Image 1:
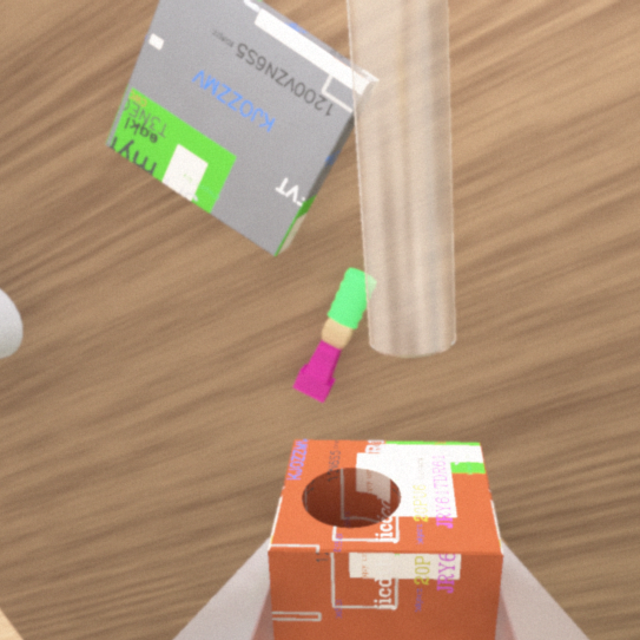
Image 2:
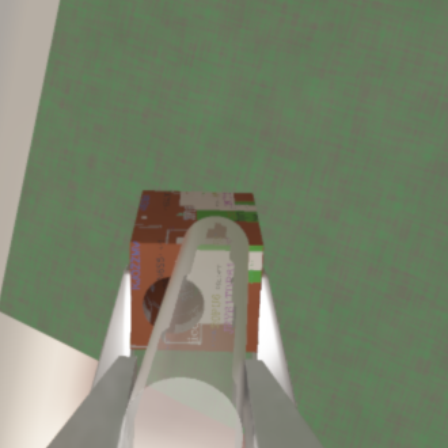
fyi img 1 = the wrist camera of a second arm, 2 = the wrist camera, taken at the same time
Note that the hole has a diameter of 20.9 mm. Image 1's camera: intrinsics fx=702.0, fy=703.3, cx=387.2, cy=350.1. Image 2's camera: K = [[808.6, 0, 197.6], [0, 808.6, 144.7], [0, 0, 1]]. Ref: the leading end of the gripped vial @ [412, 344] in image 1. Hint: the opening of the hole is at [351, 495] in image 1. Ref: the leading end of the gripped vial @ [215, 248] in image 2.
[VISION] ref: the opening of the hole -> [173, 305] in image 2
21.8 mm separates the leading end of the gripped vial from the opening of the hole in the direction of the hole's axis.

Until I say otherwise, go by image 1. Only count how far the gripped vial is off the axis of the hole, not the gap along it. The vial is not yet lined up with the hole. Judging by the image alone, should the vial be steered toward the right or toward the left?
Toward the left
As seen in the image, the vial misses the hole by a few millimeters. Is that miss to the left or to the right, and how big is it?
To the right, 13.1 mm
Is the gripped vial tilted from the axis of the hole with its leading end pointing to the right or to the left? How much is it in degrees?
4° right
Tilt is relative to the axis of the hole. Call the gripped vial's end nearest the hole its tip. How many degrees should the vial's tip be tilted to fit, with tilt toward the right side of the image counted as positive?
-4°
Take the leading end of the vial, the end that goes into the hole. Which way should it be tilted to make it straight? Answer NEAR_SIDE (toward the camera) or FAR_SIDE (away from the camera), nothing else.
FAR_SIDE
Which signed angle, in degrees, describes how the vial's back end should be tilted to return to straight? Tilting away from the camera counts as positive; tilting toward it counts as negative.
-5°
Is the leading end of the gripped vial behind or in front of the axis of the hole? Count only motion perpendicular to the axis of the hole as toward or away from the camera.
Behind
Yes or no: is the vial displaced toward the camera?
No
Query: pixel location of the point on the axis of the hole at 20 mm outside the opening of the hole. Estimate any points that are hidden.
[351, 412]
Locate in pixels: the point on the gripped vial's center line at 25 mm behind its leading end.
[408, 237]
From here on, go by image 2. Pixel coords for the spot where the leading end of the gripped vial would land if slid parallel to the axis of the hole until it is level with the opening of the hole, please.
[214, 223]
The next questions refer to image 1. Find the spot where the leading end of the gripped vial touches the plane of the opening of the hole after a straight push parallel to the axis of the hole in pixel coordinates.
[410, 424]
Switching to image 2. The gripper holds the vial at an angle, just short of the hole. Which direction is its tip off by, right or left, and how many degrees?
Right, 4 degrees
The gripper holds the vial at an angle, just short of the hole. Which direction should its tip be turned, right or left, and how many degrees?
Left, 4 degrees
